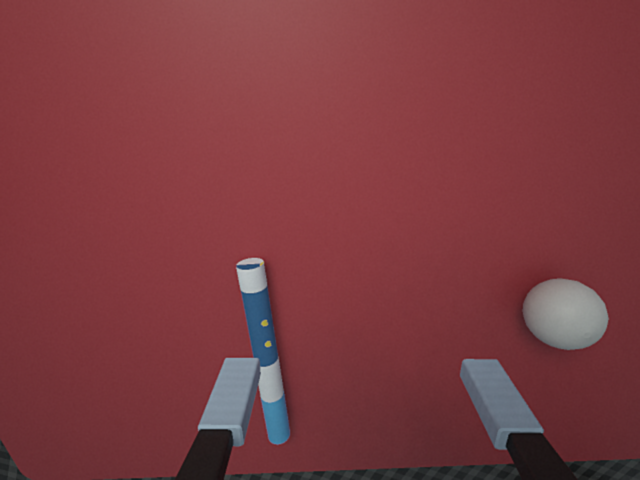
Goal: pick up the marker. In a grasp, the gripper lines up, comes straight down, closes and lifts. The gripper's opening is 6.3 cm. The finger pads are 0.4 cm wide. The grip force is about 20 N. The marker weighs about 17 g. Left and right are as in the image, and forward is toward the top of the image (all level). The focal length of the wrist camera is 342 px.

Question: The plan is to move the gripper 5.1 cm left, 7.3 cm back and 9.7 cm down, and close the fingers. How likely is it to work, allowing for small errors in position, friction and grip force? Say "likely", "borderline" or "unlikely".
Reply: likely

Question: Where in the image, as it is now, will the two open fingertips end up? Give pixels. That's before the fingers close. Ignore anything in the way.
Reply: (217, 347) and (312, 347)

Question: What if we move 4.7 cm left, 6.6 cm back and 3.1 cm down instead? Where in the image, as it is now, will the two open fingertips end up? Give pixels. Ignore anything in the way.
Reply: (182, 428) and (314, 429)

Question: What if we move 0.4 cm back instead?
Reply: (261, 376) and (458, 377)

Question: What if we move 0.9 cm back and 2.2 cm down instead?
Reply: (272, 342) and (435, 343)

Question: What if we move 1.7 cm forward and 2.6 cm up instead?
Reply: (235, 387) and (512, 389)

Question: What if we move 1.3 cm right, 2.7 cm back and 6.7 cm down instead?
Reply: (311, 317) and (431, 317)

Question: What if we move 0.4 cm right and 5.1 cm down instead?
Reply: (289, 286) and (428, 286)
